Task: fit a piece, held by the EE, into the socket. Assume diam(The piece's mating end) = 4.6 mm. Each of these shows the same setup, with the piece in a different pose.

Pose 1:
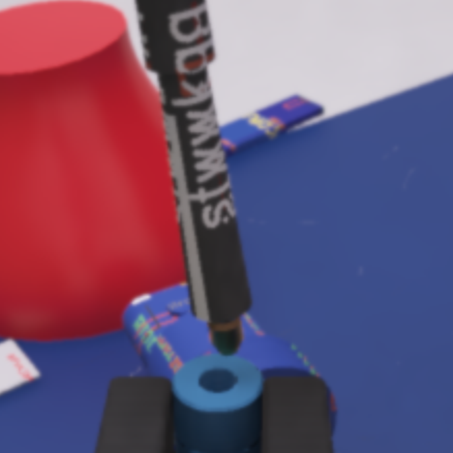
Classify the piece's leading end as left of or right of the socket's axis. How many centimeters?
0.16 cm right
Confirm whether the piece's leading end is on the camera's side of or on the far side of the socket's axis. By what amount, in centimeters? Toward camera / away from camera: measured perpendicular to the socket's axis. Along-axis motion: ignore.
0.05 cm to the far side
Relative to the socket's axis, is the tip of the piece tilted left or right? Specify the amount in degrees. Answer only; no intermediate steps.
7.2 degrees right
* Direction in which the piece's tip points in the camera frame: [0.13, 0.81, 0.58]

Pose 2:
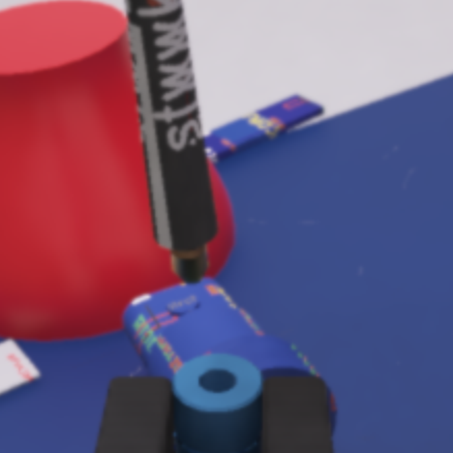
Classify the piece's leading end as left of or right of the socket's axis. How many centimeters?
0.29 cm left
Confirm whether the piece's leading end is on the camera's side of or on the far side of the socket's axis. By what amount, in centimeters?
0.07 cm to the far side
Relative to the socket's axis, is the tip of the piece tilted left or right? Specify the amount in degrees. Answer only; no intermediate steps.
4.7 degrees right
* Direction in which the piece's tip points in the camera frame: [0.08, 0.75, 0.66]

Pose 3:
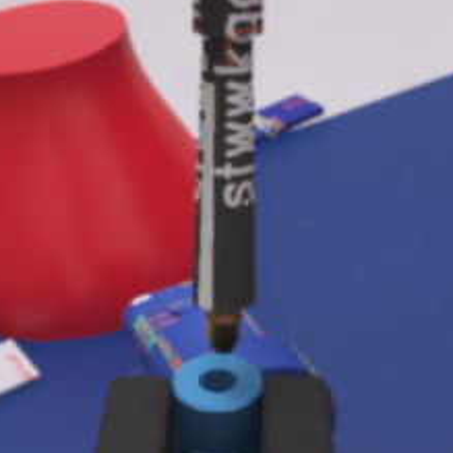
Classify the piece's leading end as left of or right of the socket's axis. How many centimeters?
0.08 cm right
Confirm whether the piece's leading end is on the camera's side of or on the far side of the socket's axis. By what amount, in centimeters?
0.33 cm to the camera's side
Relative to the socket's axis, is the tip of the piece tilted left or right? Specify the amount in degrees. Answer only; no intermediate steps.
1.7 degrees left
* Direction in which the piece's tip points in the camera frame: [-0.02, 0.89, 0.45]
